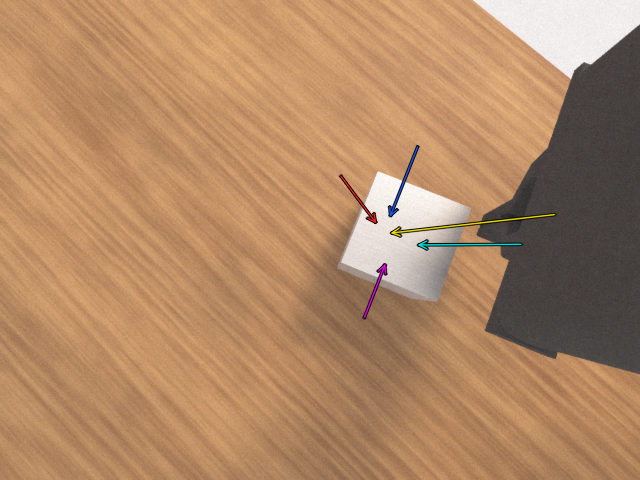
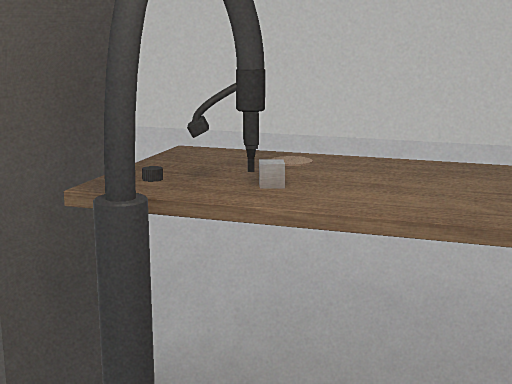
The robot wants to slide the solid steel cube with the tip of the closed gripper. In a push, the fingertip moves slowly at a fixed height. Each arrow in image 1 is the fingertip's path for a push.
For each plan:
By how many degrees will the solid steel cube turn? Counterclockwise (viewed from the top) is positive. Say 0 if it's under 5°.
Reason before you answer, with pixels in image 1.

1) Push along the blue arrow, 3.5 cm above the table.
Center of mass: (396, 241)
Path: (417, 146) to (390, 215)
Looking along the push, its line passes 0.9 cm right of the center of mass.
Pushing on the right turns it counterclockwise.
Answer: 9
